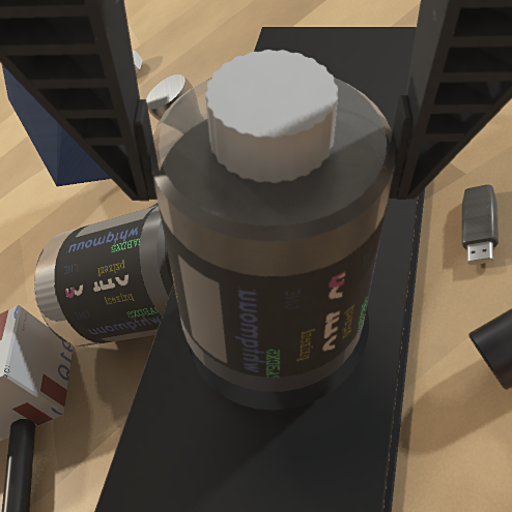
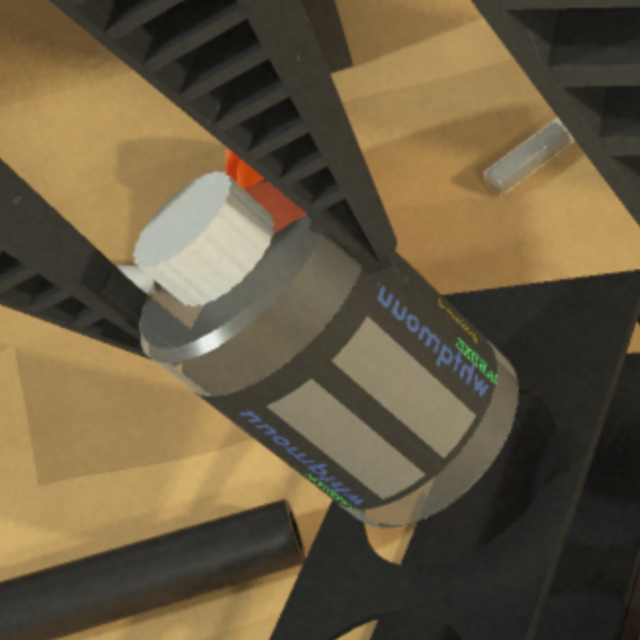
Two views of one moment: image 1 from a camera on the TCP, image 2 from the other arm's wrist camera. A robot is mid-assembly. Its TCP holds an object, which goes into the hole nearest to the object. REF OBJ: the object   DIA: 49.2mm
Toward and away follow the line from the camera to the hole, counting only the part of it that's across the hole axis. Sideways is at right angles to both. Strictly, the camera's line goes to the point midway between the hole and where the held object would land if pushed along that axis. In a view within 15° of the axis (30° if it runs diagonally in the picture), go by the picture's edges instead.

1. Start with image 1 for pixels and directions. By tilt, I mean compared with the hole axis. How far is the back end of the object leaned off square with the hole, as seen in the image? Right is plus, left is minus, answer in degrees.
8°
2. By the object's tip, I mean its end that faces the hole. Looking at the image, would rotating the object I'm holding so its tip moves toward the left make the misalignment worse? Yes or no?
Yes
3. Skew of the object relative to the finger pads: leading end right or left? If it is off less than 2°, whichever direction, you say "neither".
neither
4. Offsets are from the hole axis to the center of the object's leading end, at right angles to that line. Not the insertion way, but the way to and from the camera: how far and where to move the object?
1.8 mm farther from the camera
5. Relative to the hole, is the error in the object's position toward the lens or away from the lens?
Toward the lens
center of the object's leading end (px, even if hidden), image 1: (271, 309)
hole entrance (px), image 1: (276, 322)
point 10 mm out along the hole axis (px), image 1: (271, 304)
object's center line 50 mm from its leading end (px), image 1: (271, 189)
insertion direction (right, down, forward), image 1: [0.19, 0.63, 0.75]
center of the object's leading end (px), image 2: (436, 440)
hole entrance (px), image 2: (457, 472)
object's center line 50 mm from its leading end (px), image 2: (283, 307)
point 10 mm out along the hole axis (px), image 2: (435, 447)
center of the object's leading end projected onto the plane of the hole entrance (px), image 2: (458, 466)
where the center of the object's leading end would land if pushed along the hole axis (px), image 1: (276, 328)
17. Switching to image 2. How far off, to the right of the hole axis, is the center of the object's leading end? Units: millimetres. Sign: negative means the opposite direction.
1.1
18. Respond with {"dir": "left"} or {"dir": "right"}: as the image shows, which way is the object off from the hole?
{"dir": "right"}
